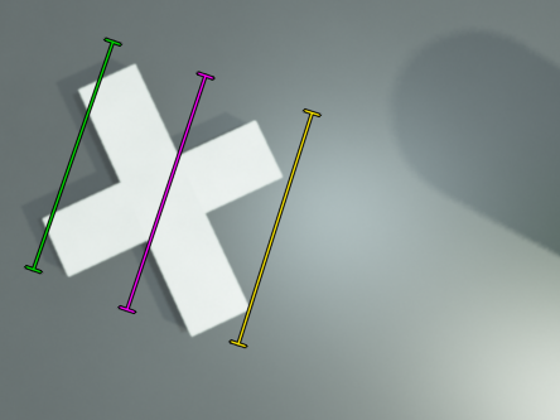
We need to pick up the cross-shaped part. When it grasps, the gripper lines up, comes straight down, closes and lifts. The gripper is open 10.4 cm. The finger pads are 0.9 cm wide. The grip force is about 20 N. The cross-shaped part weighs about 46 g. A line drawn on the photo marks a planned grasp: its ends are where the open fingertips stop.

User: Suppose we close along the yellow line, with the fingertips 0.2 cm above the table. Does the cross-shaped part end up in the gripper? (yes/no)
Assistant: no
